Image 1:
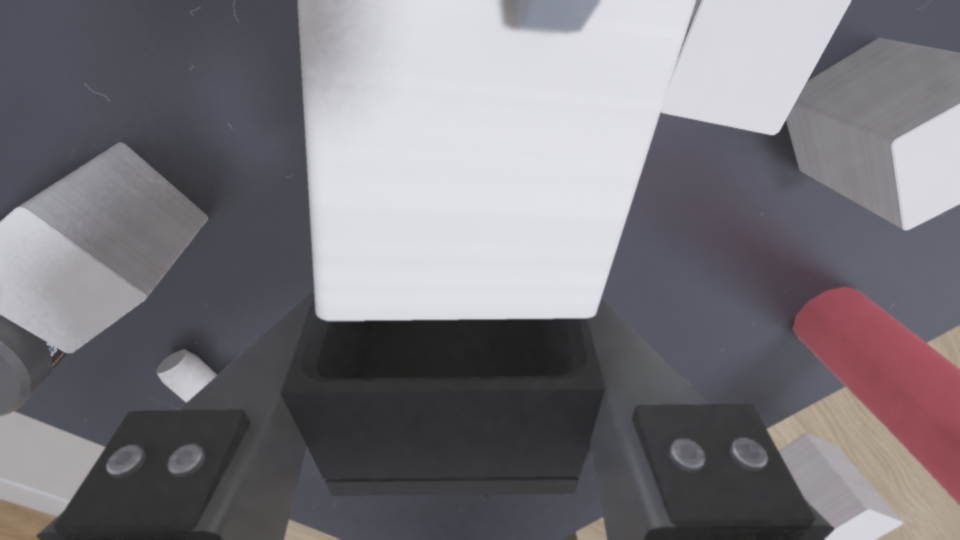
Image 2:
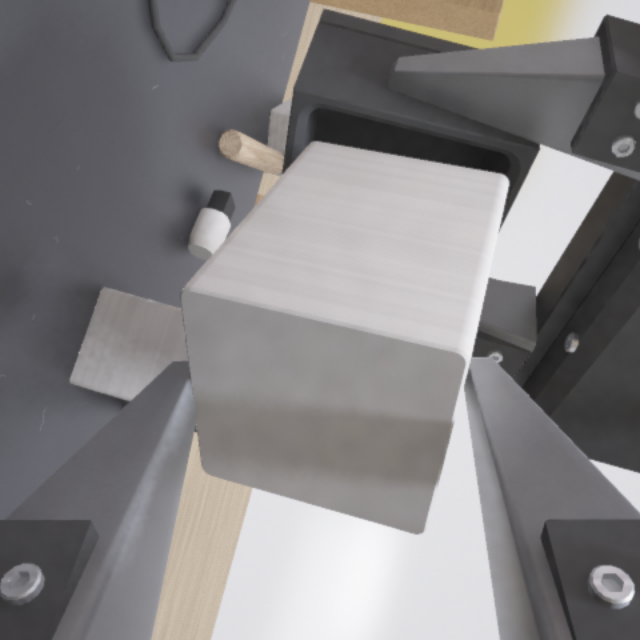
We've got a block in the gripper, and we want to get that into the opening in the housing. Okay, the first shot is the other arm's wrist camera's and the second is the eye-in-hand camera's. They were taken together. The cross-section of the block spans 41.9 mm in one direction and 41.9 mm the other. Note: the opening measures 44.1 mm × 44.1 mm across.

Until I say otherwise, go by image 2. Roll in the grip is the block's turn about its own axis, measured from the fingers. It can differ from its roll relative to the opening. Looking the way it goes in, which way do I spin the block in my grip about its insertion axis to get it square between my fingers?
Counterclockwise
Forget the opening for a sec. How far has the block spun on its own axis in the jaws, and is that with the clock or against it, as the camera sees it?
6 degrees with the clock
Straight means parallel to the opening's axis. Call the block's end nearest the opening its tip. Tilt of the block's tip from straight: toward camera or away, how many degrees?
Away, 10°
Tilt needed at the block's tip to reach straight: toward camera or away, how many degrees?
Toward, 10°
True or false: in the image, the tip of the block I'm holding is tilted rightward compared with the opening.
True
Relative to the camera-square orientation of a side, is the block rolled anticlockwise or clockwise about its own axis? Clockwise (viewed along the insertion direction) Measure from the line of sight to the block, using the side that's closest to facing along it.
Anticlockwise
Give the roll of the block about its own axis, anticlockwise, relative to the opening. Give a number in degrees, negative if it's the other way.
9
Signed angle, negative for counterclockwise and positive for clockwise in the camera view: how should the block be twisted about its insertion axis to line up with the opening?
9°
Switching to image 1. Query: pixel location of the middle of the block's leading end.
(447, 248)
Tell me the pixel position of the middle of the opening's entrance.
(448, 278)
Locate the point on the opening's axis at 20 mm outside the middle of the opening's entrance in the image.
(442, 192)
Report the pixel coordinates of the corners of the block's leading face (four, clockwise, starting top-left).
(334, 196), (526, 205), (599, 319), (314, 322)
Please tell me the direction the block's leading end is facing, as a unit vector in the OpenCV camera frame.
[-0.12, 0.85, 0.51]
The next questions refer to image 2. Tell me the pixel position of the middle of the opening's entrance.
(387, 218)
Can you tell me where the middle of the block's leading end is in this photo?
(394, 246)
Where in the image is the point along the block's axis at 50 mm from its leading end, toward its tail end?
(327, 393)
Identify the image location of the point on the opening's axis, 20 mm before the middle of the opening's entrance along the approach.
(378, 277)
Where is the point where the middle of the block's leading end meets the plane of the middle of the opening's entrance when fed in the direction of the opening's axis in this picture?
(398, 219)
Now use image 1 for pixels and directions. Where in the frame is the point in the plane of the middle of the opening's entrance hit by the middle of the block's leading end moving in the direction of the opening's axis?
(449, 287)
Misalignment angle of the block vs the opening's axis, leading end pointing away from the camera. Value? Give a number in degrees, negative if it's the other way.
-10
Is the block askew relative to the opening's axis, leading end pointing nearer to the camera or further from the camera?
Nearer
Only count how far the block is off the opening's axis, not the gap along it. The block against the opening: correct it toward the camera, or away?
away
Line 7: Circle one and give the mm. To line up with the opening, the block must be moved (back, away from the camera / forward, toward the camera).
Back, away from the camera, 3 mm
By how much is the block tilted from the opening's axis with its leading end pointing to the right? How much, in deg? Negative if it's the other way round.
-9
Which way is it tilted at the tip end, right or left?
left
